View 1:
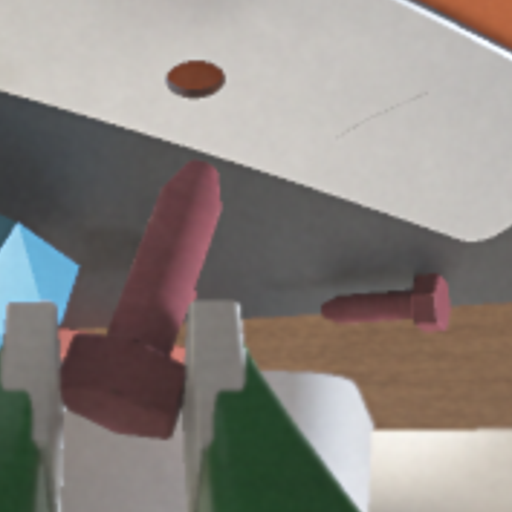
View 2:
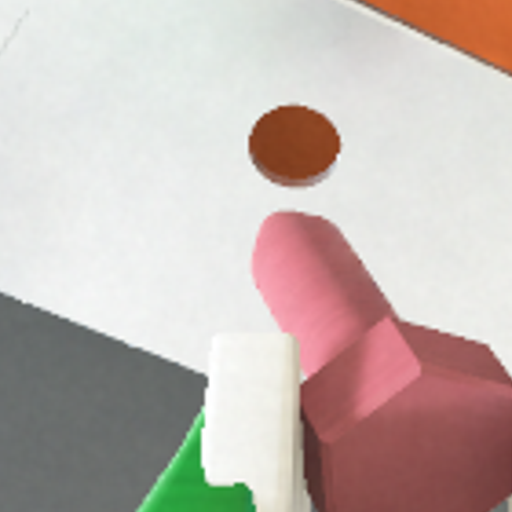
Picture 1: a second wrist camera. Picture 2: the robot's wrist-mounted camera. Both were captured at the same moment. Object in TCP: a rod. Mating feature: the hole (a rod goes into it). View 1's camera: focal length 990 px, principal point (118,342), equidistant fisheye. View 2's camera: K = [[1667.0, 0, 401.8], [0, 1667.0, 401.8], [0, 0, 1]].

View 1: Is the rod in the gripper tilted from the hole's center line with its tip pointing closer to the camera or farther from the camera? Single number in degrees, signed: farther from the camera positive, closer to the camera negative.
-1
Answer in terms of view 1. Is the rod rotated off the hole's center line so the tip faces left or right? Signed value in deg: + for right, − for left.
19
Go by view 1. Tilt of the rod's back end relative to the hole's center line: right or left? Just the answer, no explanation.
left
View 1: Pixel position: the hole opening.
(195,80)
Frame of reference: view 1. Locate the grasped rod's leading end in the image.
(201,170)
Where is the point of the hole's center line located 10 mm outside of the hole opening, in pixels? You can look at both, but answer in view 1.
(199,140)
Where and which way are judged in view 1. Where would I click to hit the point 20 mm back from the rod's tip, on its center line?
(151,310)
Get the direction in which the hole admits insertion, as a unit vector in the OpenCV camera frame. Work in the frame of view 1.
[0.00, -0.91, 0.42]
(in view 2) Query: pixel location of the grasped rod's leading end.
(283,234)
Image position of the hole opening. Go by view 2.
(294,147)
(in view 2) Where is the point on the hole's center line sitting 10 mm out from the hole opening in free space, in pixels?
(288,205)
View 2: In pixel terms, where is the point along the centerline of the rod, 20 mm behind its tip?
(362,361)
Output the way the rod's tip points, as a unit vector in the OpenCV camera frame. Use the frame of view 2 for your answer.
[-0.32, -0.52, 0.79]
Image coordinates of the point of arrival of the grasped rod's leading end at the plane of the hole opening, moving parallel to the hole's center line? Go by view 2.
(293,146)
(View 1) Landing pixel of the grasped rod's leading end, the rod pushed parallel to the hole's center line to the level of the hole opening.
(196,80)
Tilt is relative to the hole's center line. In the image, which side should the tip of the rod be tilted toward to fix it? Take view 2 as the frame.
Right
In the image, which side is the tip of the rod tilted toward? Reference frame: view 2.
Left
